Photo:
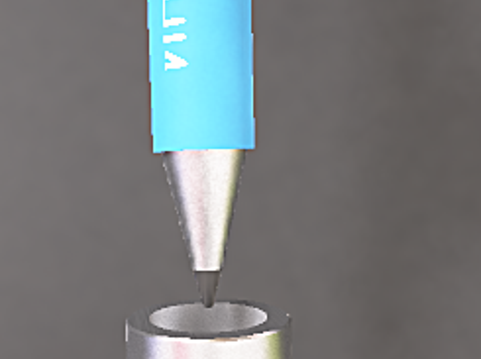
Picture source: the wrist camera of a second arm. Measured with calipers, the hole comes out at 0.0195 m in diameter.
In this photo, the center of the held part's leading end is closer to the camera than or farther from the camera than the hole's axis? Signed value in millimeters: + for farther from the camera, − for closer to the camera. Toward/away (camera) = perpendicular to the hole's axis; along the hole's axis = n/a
1

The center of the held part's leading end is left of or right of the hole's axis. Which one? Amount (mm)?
0 mm

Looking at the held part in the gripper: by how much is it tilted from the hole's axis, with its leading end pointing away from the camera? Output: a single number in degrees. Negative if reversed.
0

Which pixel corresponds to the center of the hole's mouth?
(207, 316)

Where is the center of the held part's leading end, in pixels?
(208, 306)

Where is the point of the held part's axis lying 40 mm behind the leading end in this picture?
(200, 61)

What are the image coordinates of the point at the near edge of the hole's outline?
(208, 332)

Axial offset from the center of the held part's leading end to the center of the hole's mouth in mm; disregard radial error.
2 mm

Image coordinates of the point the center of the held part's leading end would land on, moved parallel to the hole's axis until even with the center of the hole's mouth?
(208, 315)

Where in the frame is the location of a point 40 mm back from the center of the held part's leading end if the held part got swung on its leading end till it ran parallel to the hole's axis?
(200, 61)

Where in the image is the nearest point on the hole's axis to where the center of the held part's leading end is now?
(207, 307)
